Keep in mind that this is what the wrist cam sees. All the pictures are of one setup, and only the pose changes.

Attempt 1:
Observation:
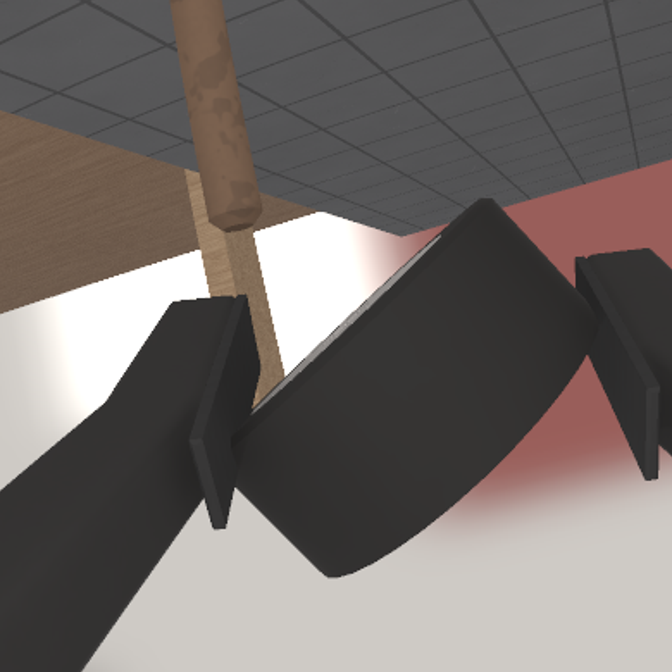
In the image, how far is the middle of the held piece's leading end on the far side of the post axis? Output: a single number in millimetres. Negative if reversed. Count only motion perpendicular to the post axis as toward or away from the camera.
5.6
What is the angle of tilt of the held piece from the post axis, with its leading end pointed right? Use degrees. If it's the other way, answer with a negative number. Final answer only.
-30
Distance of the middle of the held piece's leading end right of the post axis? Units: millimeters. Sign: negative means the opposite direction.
8.8

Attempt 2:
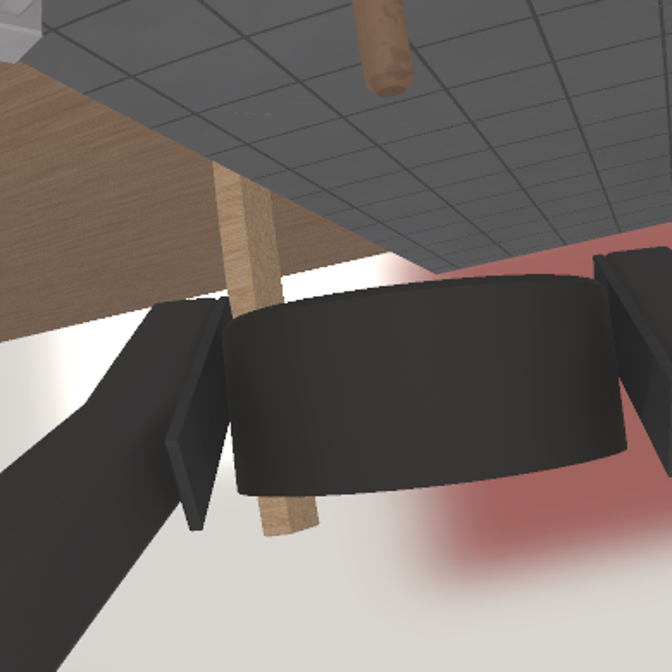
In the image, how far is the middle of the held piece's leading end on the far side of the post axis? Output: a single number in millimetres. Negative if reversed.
1.0
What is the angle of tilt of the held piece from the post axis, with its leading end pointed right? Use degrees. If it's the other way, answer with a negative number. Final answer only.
3
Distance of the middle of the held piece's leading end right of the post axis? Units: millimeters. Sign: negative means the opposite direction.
-1.6

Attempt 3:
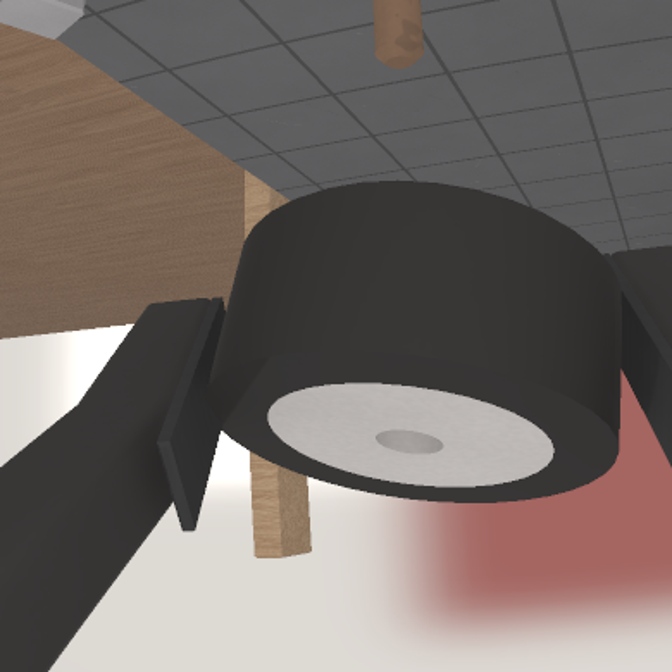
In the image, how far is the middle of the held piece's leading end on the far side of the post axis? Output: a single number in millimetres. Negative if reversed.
0.5
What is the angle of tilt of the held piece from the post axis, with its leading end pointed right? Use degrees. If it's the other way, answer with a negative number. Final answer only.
10
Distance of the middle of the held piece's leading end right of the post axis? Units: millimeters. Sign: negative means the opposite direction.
1.9

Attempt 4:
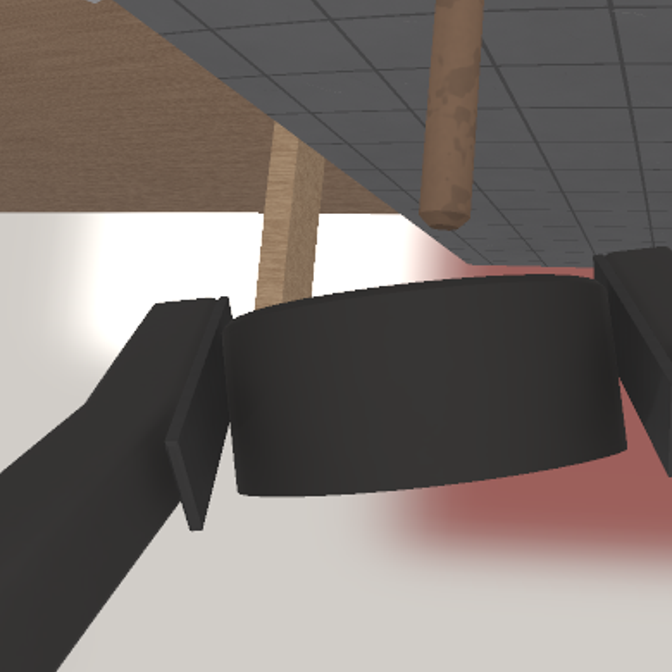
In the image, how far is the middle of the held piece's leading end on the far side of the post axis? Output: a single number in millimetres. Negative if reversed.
-1.5
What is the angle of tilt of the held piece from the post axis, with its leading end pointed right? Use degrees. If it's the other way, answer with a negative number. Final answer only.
-11
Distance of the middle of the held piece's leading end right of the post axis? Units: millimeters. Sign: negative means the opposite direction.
-2.6

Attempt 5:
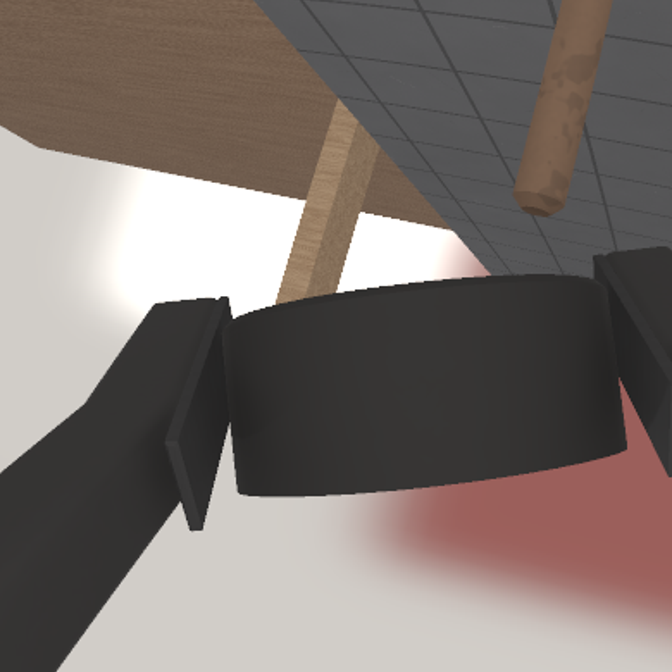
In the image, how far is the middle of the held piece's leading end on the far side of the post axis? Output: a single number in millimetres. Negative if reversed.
2.9
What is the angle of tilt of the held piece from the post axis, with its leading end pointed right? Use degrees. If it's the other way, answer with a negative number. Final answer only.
-22
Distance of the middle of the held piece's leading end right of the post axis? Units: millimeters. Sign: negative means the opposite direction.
-9.9

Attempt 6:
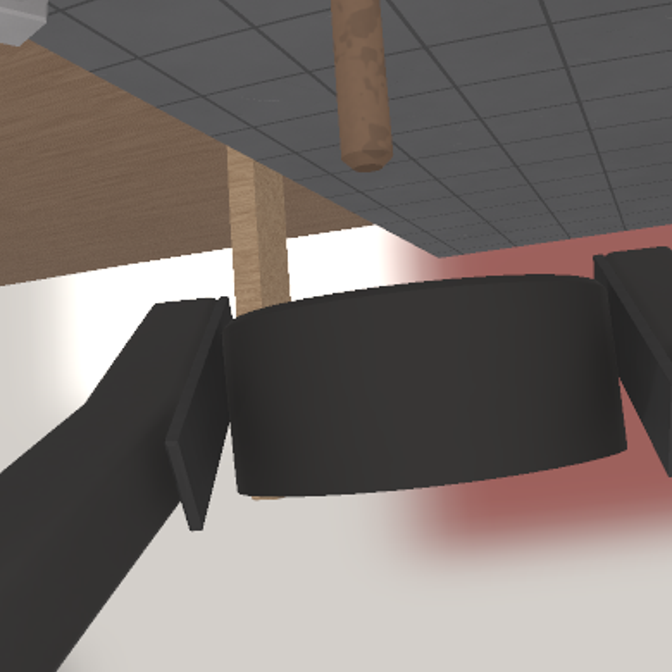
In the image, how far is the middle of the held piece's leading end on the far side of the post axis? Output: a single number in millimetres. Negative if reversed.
0.6
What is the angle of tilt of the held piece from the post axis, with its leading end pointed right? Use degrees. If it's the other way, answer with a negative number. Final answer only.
-1
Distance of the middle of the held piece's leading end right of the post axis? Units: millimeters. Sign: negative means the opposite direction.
3.6
